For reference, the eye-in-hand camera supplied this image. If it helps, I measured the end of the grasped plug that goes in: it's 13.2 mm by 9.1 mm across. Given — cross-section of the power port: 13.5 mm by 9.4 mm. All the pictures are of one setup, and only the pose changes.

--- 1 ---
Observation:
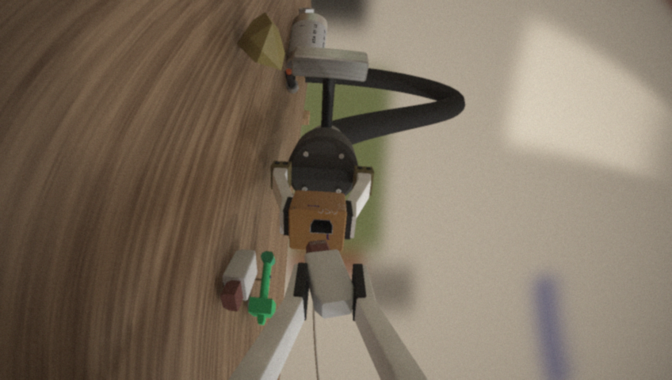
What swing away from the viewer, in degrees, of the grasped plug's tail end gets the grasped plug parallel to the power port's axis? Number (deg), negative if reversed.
-2

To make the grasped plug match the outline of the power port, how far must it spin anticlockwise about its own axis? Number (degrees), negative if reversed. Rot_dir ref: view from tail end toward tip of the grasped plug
-3

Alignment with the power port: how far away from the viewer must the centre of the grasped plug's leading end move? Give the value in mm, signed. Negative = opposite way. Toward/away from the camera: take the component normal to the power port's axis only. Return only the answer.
-4.2

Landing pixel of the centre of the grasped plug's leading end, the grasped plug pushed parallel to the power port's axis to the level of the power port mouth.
[318, 232]

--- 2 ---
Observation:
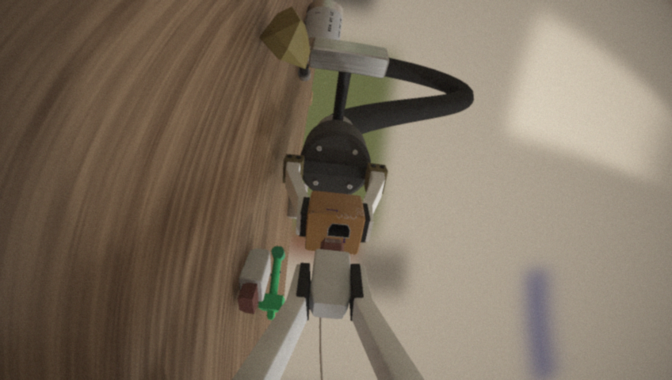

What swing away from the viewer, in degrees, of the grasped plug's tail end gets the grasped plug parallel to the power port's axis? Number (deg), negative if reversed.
-1

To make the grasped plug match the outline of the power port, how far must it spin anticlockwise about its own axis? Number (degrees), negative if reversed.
0

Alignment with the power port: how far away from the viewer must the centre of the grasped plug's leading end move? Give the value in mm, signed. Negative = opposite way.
0.6

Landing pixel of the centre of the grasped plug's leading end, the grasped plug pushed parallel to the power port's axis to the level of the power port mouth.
[332, 229]

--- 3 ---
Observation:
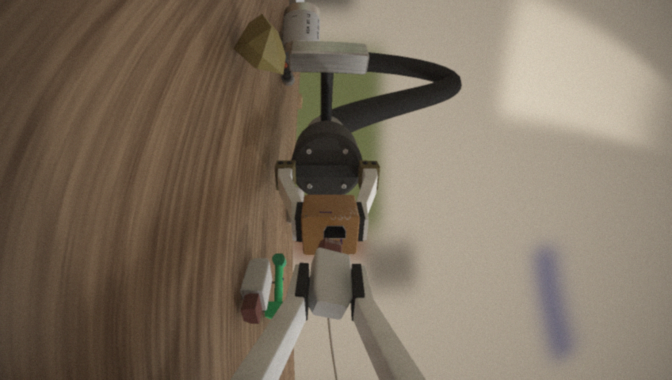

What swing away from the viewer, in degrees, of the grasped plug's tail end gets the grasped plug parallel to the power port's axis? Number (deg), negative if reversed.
0

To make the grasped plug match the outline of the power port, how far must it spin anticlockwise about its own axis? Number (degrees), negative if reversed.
17

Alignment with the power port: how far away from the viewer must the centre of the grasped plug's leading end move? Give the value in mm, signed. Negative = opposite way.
0.4

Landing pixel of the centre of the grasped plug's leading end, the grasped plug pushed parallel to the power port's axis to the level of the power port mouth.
[329, 232]

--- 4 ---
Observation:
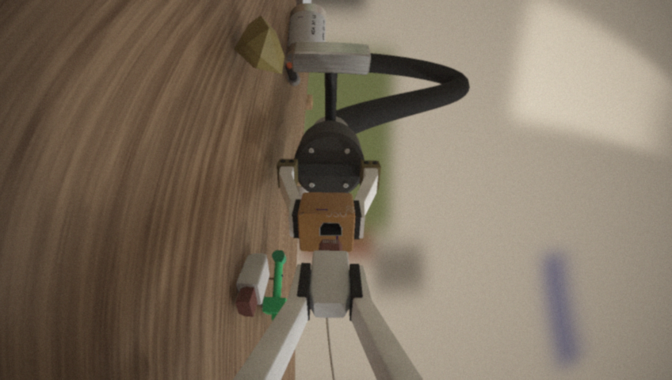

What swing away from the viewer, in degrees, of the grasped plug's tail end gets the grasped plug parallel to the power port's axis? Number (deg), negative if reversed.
0

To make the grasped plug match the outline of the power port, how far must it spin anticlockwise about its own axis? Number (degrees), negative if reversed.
0

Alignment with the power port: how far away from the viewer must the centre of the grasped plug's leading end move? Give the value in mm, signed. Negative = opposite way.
0.0

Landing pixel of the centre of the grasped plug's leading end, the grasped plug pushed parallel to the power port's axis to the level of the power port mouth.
[330, 229]

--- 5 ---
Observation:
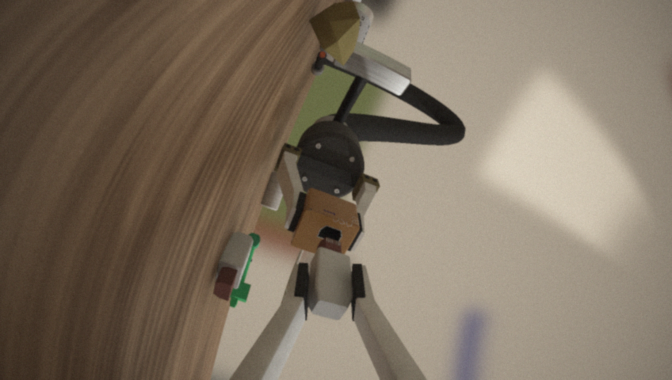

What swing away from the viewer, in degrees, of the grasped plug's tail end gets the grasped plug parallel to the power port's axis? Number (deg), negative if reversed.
0

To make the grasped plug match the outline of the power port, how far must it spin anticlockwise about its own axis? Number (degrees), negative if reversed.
0

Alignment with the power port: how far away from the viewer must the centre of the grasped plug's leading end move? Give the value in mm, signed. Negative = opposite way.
0.0

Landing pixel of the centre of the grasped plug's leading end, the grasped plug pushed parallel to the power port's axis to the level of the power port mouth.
[330, 234]

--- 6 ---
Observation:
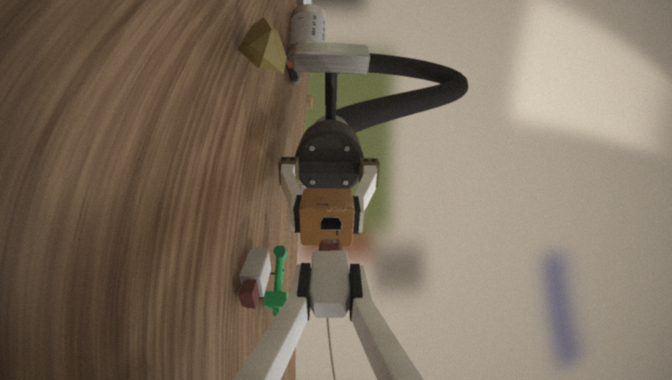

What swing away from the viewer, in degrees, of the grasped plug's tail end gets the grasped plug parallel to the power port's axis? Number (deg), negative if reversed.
0

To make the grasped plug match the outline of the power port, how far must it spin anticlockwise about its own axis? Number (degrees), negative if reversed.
-2

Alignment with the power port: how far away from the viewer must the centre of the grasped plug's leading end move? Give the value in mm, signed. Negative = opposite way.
0.0

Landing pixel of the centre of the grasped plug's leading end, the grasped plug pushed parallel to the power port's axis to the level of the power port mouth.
[330, 223]

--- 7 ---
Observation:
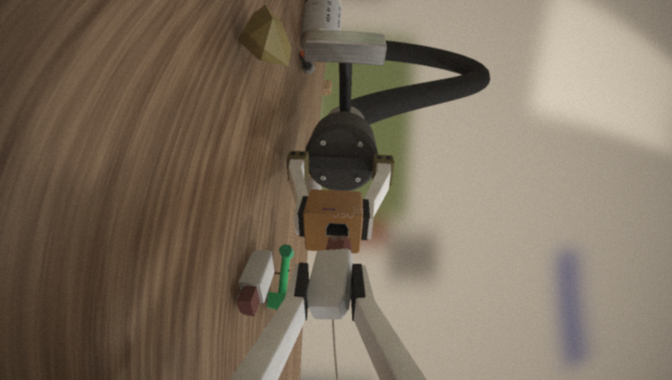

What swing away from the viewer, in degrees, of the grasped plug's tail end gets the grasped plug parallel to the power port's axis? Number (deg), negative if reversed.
-4

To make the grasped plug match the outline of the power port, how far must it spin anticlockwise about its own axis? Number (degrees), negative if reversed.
-14

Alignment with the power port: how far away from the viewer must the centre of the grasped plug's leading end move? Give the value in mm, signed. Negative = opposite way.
0.2

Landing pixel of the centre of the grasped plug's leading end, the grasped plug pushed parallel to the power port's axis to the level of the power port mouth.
[340, 229]
